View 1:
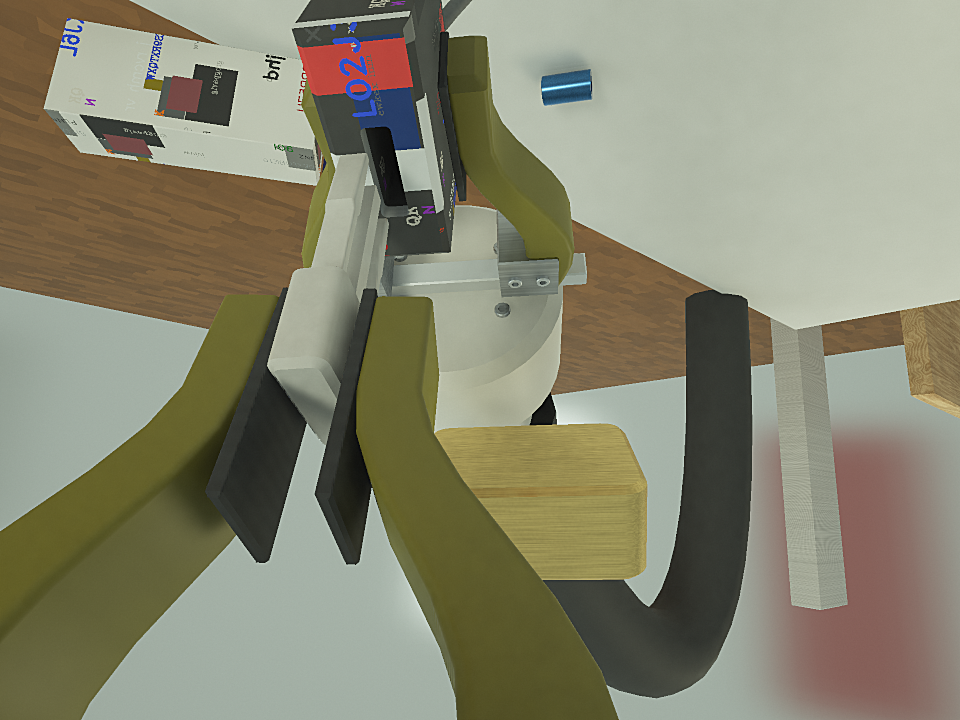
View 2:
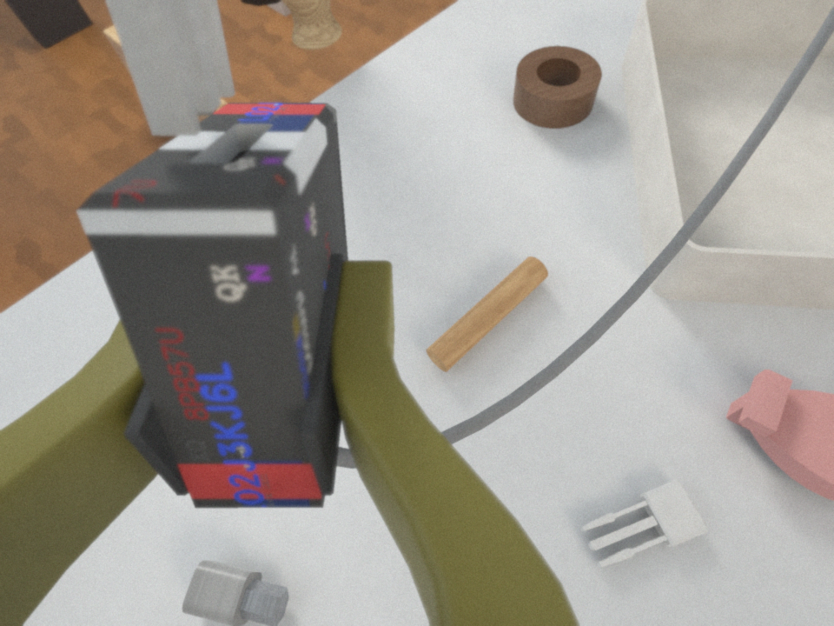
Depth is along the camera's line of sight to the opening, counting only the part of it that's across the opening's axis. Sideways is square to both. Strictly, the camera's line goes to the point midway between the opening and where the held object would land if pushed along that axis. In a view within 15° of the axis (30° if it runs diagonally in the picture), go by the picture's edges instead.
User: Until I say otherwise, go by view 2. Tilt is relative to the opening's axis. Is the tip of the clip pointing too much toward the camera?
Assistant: No
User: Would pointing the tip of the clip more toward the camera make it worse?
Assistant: No
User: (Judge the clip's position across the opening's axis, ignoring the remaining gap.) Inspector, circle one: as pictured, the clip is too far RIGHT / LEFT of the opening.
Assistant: Left
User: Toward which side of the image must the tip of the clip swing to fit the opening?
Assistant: Left
